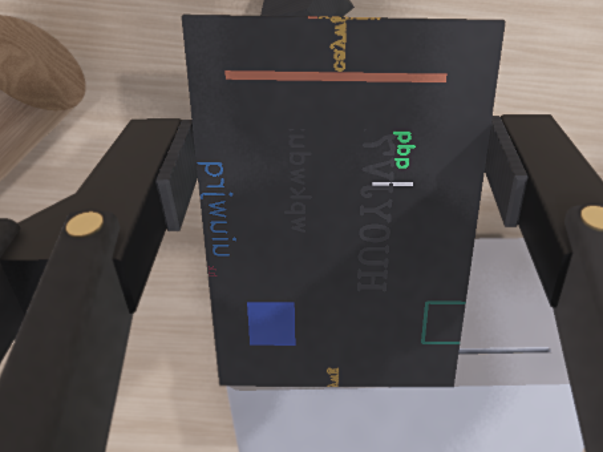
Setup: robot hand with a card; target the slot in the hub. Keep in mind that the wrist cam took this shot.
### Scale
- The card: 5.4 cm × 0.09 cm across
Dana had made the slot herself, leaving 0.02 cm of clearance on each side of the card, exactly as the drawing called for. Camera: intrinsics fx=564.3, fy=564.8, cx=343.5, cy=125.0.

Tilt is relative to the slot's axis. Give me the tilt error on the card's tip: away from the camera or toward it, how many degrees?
Toward the camera, 7°
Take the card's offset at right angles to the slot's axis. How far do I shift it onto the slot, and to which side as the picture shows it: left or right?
24 mm to the right
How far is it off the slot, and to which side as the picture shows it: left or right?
24 mm to the left
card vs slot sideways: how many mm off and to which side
24 mm, left
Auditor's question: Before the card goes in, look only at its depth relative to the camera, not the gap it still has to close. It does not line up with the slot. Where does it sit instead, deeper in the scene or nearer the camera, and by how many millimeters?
Nearer the camera, 13 mm
